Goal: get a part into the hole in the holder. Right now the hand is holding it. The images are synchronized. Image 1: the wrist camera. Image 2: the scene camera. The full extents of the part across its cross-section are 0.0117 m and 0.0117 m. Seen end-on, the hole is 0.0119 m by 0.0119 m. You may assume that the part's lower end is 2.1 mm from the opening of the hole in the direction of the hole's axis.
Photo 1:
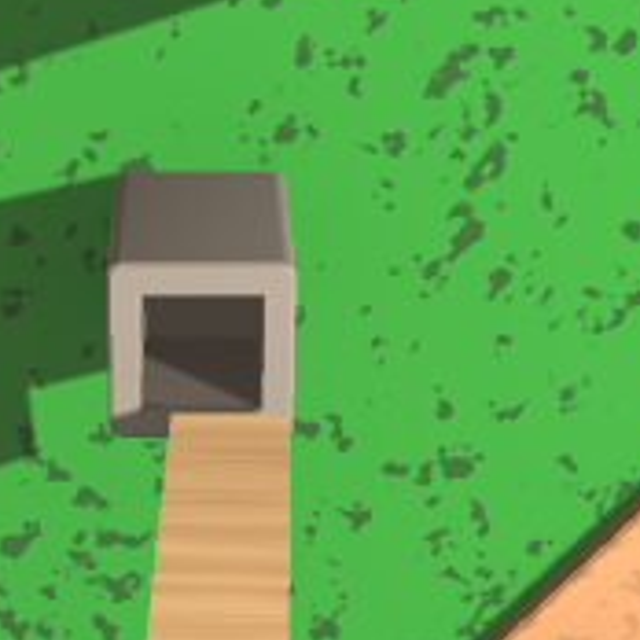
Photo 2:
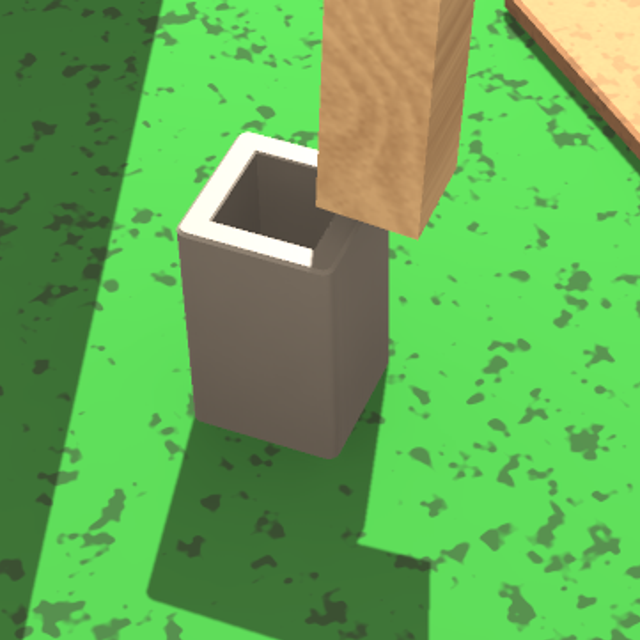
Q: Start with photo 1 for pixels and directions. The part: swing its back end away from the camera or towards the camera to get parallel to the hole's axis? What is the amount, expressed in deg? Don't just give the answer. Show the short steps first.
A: Tip at (231, 462)
30 mm back along its center line: (221, 629)
If it were straight, that would be at (236, 607)
The difference has a component of 21.9 px away from the camera
At about 10.11 px/mm, that's 21.9 / 10.11 = 2.2 mm
Its back end leans asin(2.2 / 30) = 4° that way, so its tip points towards the camera
Final answer: 4° towards

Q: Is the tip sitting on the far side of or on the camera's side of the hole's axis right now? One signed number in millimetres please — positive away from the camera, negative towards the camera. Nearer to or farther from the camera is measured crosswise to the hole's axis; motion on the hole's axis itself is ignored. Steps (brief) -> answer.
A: Photo 1: tip at (231, 462), hole at (200, 353)
Photo 2: tip at (386, 192), hole at (284, 199)
Let g be the gap along the axis, d the offset away from photo 1's camera, and s the offset to the right in photo 1
s ≈ 2.7 mm
In photo 1 it looks 10.8 mm out along the axis: 0.37 g + 0.93 d - 0.02 s = 10.8
In photo 2 it looks 0.3 mm out along the axis: 0.74 g - 0.27 d + 0.62 s = 0.3
Solving: g = 2.1 mm, d = 10.8 mm
Final answer: 10.8

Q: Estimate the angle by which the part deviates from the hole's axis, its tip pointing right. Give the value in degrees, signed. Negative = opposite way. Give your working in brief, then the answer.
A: Tip at (231, 462)
30 mm back along its center line: (221, 629)
If it were straight, that would be at (236, 607)
The difference has a component of 15.1 px left
At about 11.51 px/mm, that's 15.1 / 11.51 = 1.3 mm
Its back end leans asin(1.3 / 30) = 2° that way, so its tip points right
Final answer: 2
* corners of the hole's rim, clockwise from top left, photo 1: (139, 296), (262, 296), (261, 409), (140, 409)
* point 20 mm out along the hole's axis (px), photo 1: (201, 437)
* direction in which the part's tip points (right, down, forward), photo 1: [0.04, -0.51, 0.86]
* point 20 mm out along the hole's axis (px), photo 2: (277, 53)
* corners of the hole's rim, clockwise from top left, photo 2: (256, 151), (355, 178), (313, 248), (211, 220)
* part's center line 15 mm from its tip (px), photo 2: (394, 89)
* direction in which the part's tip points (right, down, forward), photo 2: [-0.08, 0.61, 0.79]
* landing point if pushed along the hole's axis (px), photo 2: (386, 206)
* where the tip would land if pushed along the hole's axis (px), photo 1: (230, 454)
